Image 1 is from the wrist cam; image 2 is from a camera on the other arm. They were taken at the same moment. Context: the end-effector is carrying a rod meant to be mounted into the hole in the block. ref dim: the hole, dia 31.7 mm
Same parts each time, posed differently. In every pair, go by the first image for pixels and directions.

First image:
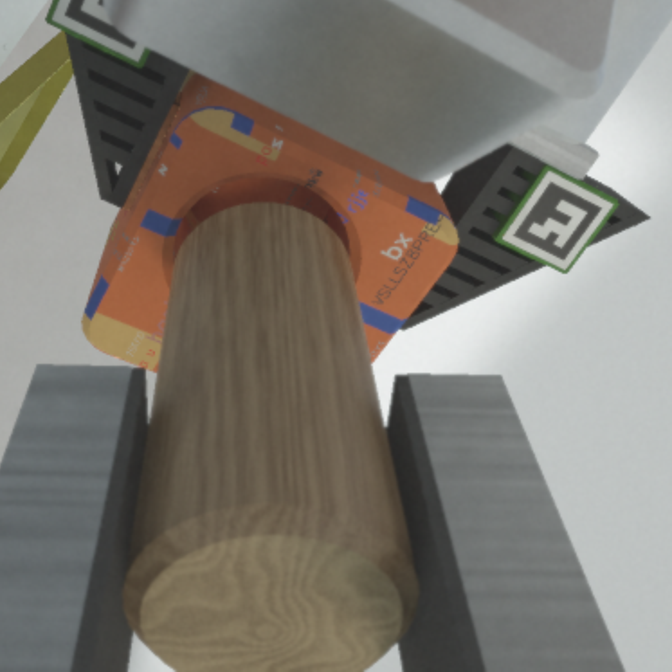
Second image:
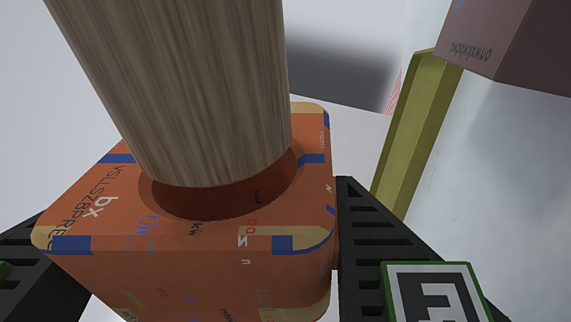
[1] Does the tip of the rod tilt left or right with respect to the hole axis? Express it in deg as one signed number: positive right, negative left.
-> 0
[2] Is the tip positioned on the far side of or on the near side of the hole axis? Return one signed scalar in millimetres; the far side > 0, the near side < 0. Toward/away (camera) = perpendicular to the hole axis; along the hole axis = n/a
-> 0
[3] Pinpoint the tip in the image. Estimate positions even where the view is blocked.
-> [262, 275]

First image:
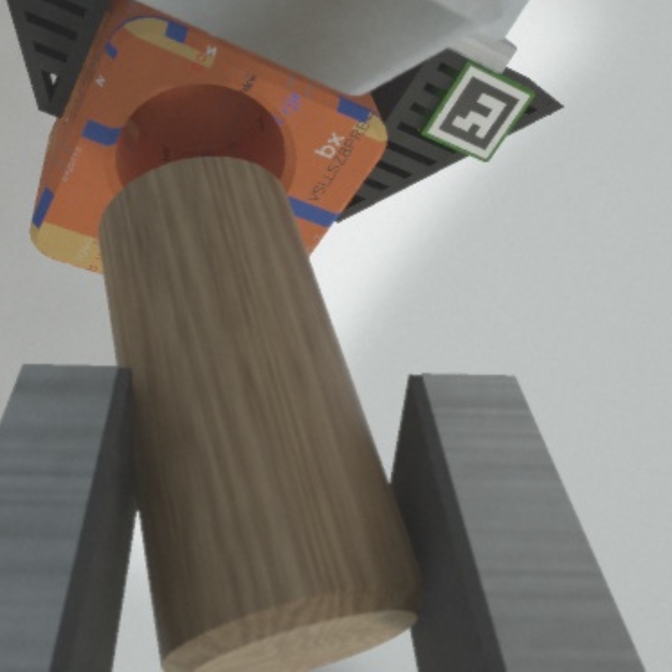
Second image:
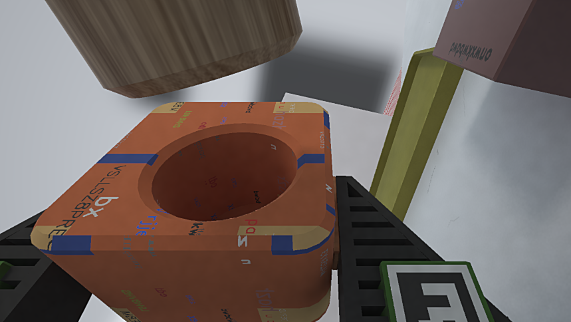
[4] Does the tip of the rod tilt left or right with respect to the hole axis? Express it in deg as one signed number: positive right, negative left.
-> -8
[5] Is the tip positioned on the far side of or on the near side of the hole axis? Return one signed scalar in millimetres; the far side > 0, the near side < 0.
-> -4
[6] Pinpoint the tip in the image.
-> [193, 216]

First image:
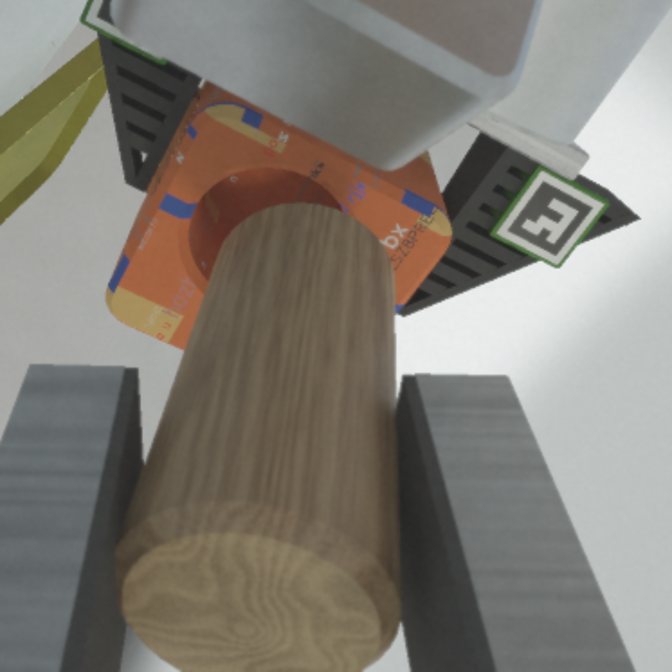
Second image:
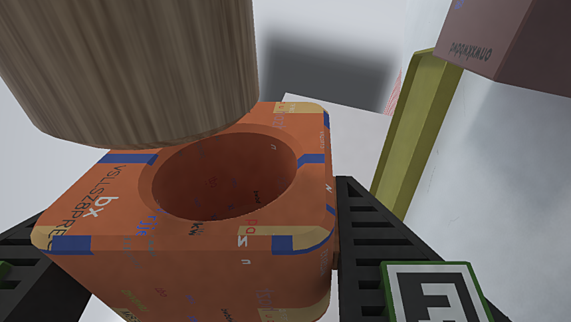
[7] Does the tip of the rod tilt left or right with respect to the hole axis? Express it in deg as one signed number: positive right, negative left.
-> 4
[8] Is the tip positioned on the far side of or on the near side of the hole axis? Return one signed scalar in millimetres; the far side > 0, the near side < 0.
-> -4
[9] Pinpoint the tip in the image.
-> [304, 276]

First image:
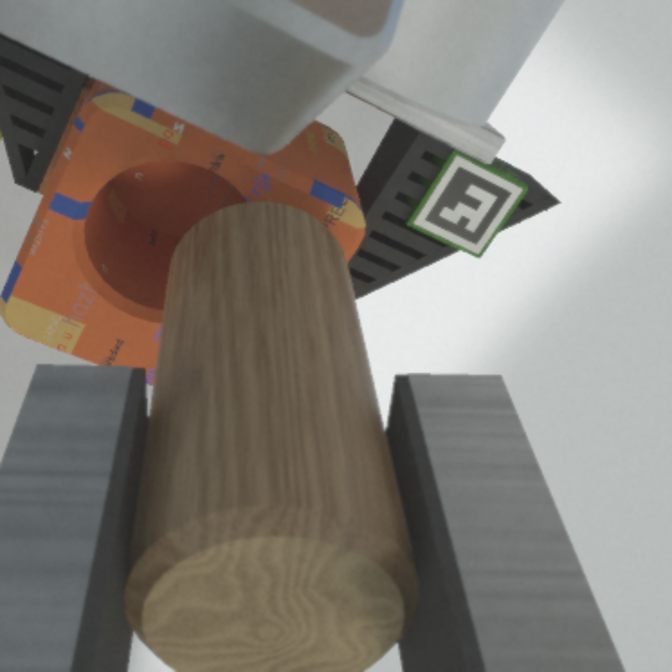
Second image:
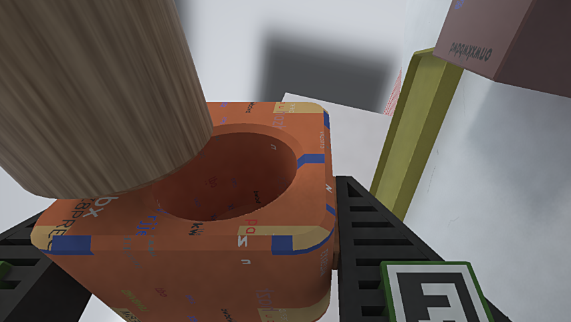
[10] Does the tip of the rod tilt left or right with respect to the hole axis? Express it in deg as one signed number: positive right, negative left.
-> -1
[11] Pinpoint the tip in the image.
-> [258, 274]
